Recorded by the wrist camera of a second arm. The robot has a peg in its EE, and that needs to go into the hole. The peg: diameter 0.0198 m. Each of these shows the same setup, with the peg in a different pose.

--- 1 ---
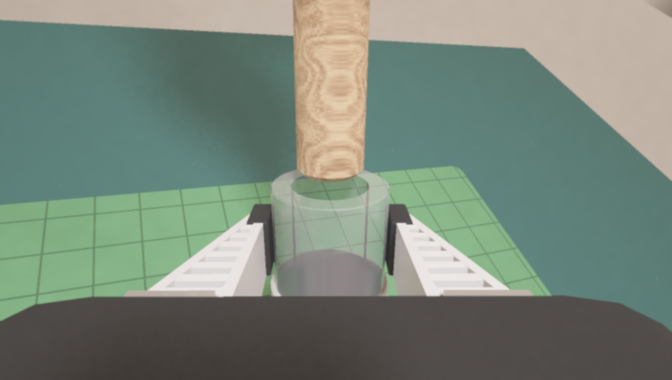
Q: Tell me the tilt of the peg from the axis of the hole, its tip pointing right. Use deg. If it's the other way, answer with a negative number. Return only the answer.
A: 0
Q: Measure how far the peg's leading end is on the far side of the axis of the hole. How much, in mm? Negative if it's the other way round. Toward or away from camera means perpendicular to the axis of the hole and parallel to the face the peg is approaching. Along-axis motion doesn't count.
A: 0.0
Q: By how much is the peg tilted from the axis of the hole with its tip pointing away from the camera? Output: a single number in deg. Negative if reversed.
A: 0
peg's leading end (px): (330, 171)
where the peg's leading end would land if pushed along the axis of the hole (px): (330, 184)
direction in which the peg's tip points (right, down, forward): [-0.01, 0.92, 0.39]
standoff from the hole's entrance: 4.2 mm

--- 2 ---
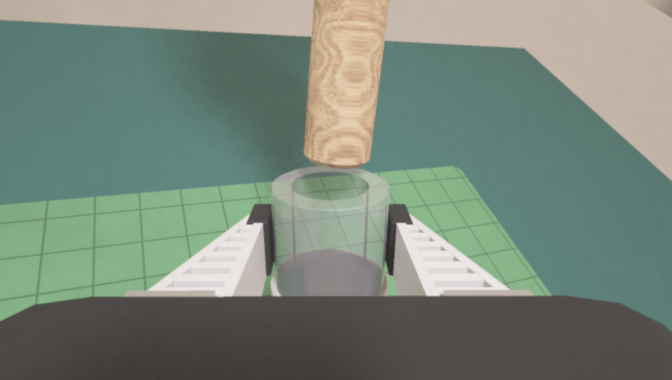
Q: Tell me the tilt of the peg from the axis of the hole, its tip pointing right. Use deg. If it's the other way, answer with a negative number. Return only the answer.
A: -5
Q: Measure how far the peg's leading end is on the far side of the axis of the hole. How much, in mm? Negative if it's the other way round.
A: 1.8
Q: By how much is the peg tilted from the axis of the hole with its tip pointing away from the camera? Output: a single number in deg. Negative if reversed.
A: -2
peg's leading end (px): (336, 160)
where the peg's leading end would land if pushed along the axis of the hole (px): (336, 182)
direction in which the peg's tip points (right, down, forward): [-0.09, 0.93, 0.35]
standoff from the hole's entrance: 7.3 mm

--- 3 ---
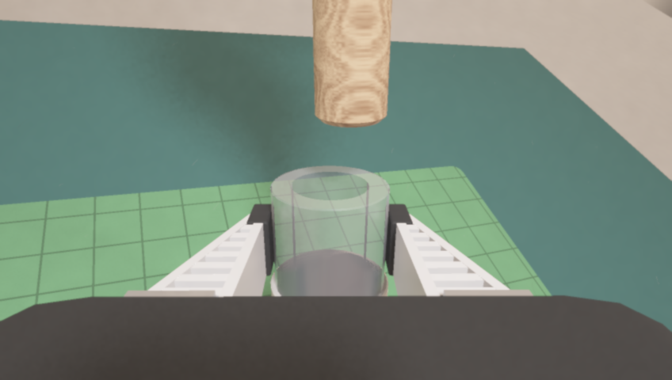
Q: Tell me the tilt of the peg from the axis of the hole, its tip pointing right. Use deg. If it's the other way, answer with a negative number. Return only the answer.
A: 1
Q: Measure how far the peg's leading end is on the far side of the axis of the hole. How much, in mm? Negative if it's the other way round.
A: -2.7
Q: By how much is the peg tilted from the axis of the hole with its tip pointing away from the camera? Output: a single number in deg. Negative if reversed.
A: 2
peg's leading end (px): (350, 119)
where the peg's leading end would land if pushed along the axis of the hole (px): (349, 188)
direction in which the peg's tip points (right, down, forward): [0.00, 0.91, 0.42]
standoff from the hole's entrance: 20.9 mm
